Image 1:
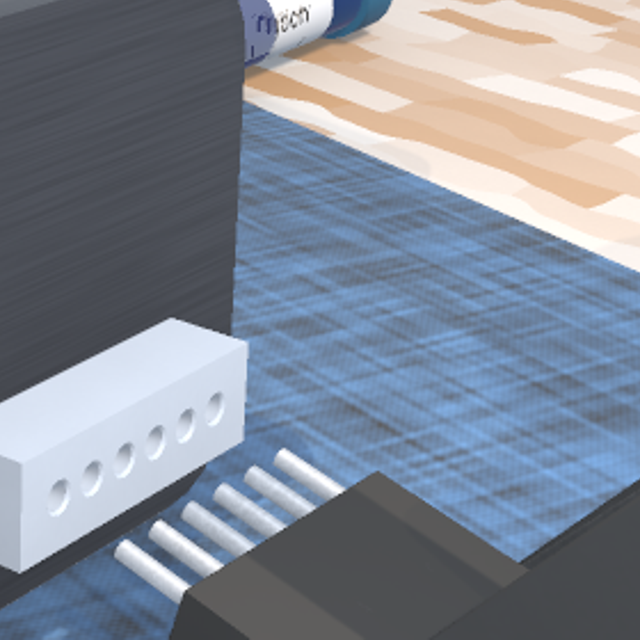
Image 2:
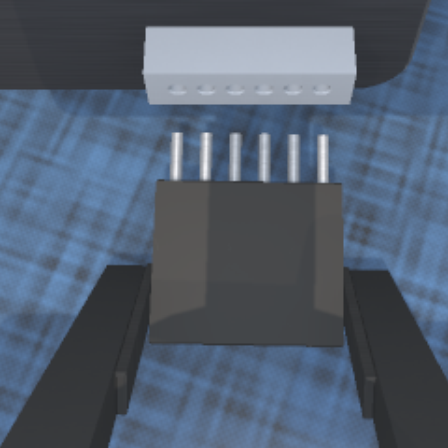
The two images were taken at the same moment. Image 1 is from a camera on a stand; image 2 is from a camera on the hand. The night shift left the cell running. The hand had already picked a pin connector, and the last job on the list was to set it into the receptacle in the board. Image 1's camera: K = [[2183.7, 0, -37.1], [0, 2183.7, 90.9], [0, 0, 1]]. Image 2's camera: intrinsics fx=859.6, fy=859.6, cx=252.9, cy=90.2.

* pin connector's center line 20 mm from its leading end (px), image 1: (376, 622)
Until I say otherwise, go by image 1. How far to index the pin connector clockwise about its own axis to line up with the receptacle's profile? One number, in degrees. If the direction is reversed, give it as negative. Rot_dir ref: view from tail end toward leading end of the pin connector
0
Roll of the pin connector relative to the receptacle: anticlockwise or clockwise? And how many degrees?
0 degrees
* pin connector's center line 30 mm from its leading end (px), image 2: (246, 312)
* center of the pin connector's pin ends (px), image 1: (204, 500)
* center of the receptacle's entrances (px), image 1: (140, 451)
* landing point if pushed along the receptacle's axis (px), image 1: (139, 476)
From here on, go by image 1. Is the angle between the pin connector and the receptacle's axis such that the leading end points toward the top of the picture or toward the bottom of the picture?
up
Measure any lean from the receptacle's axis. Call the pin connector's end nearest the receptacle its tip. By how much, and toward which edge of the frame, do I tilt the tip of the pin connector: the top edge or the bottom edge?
14° toward the bottom edge
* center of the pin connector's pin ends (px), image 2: (250, 134)
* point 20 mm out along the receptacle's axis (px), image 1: (318, 517)
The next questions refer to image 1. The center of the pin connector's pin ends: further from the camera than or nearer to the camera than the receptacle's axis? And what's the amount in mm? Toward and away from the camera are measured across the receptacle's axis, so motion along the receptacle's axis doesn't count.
further, 1.5 mm
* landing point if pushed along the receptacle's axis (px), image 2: (250, 96)
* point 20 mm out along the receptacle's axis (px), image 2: (250, 195)
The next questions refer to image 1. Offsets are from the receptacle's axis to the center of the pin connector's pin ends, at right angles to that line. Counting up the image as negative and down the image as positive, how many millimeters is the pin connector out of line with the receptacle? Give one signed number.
+2.3 mm
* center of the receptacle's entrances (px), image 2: (249, 89)
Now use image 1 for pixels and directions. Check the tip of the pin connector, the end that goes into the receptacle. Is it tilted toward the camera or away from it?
Toward the camera
